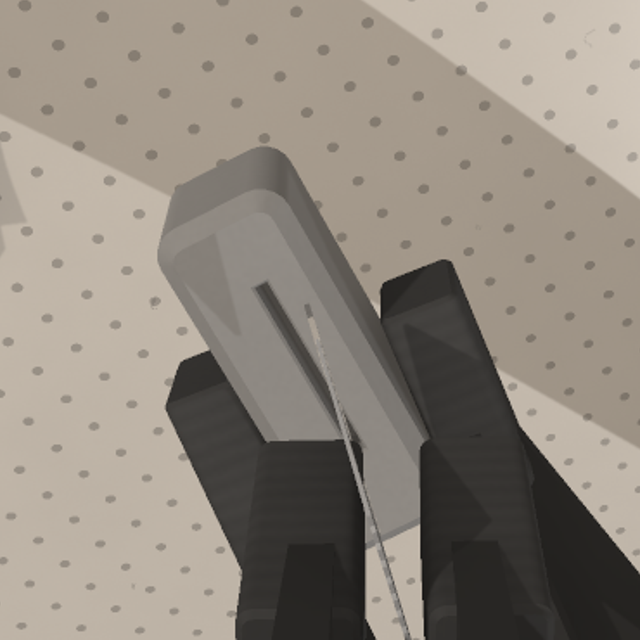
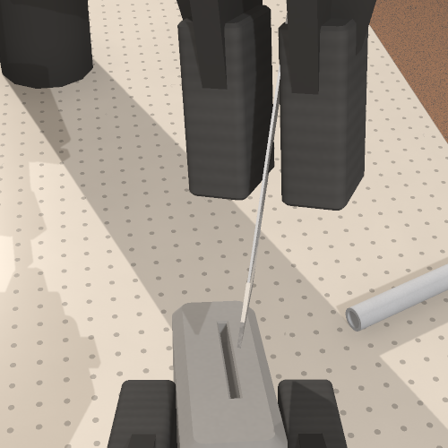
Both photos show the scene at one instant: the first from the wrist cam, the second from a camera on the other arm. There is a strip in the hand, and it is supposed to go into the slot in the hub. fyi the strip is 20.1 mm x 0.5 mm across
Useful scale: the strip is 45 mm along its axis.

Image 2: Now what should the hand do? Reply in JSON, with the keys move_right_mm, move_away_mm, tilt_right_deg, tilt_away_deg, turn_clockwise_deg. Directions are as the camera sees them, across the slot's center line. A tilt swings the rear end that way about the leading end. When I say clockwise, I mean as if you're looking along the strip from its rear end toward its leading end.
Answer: {"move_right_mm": -2.5, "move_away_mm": 0.3, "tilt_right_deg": -7, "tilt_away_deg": -3, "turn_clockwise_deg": -12}

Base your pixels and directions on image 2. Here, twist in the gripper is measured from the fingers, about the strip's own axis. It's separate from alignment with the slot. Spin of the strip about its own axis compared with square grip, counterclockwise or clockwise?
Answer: Counterclockwise

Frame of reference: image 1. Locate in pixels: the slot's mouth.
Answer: (310, 370)

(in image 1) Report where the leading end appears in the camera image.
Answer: (336, 399)

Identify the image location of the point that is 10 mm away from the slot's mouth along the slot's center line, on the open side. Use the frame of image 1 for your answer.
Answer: (311, 416)

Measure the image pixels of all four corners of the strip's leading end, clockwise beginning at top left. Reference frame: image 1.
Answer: (304, 308), (310, 306), (366, 487), (361, 488)

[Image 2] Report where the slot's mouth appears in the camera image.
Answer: (228, 356)

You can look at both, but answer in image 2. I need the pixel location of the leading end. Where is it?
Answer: (245, 315)

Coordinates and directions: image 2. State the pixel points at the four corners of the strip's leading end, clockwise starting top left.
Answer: (249, 287), (252, 288), (240, 346), (237, 346)

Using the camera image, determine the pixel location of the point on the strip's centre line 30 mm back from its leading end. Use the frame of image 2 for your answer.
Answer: (274, 120)

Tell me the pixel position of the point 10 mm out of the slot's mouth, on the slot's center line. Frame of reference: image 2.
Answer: (229, 299)

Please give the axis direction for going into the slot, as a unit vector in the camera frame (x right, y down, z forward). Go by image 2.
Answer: [-0.01, 0.92, 0.40]

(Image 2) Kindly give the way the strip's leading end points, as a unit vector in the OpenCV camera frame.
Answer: [-0.13, 0.93, 0.36]

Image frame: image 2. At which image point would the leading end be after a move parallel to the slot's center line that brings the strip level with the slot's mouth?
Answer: (244, 358)

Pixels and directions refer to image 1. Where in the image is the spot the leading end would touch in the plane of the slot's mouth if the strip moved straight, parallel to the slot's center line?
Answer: (334, 365)

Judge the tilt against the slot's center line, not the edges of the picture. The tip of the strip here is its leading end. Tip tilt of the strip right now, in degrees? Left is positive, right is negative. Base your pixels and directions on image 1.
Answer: +5°
